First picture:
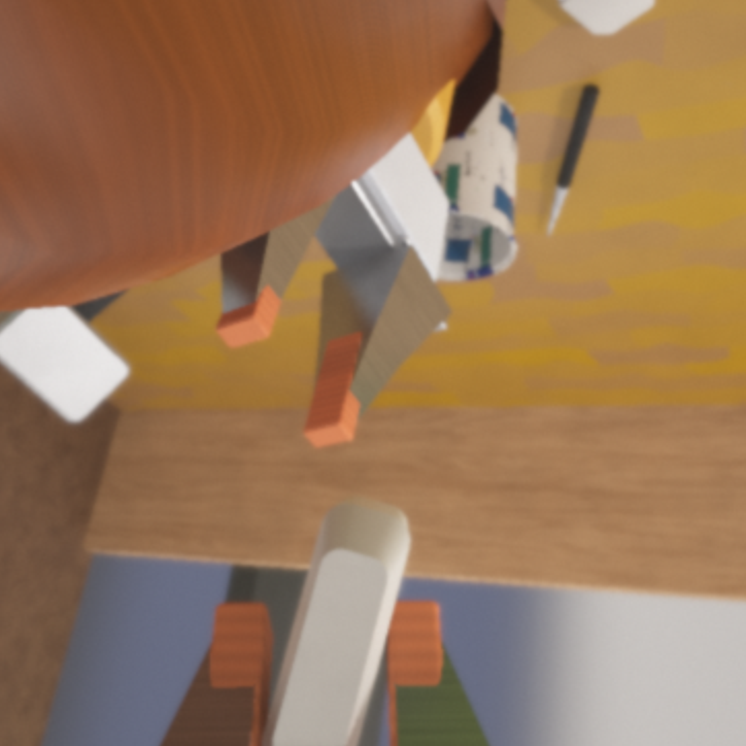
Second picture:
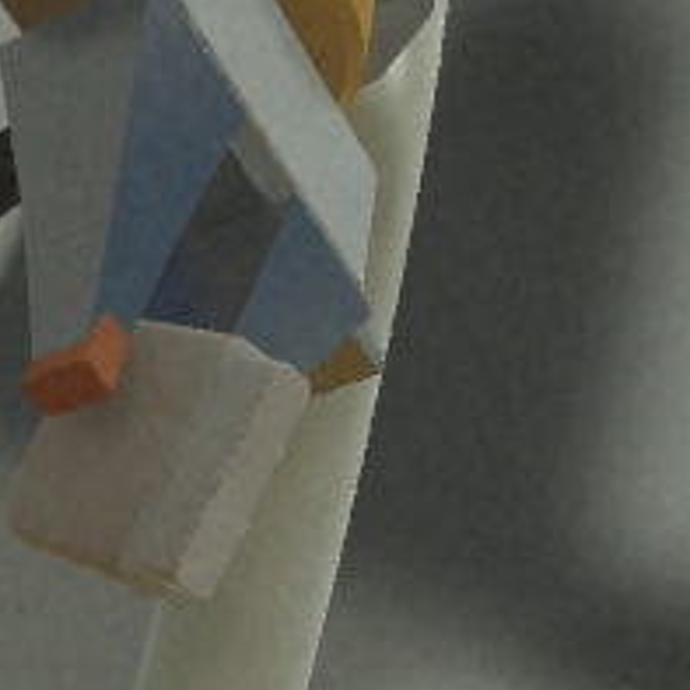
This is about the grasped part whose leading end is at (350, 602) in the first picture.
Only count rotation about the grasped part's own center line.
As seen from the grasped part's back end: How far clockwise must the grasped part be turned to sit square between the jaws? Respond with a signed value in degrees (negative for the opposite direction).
-16

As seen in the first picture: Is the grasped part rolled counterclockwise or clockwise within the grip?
clockwise

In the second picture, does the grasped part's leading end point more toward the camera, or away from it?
toward

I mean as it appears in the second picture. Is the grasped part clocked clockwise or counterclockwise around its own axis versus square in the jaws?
counterclockwise
